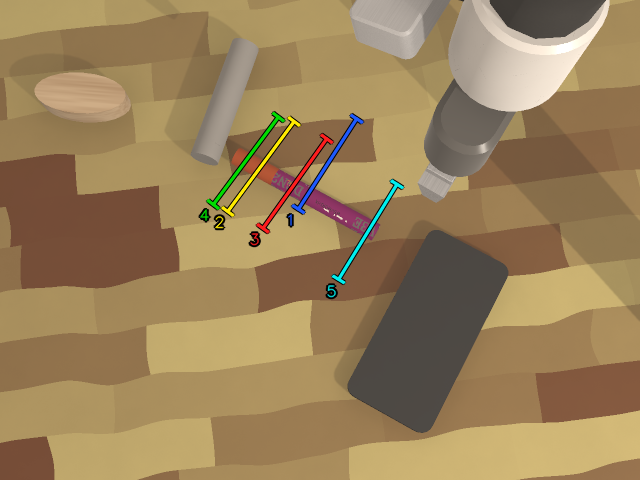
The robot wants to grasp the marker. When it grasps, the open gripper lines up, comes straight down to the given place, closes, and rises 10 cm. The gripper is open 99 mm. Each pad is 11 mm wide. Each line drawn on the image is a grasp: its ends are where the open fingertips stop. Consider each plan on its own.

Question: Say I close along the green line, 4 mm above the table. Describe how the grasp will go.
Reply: It's held firmly, and lifts cleanly.

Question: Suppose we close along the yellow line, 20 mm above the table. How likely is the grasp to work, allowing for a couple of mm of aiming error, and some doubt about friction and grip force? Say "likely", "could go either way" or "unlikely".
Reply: unlikely
